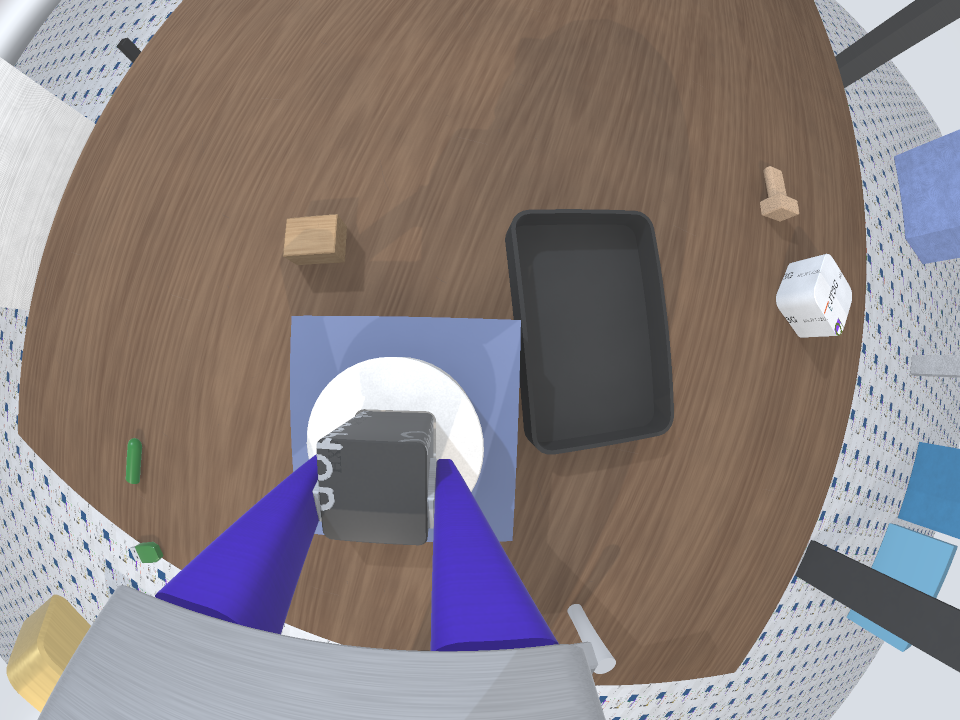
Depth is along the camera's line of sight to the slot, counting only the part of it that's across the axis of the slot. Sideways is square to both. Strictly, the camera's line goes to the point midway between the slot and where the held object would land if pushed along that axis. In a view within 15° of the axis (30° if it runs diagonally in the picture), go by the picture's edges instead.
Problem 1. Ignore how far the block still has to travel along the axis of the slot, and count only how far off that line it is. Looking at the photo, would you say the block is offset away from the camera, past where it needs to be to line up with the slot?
No

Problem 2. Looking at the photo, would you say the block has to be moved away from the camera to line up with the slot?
Yes

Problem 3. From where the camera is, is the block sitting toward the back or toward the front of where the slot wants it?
front
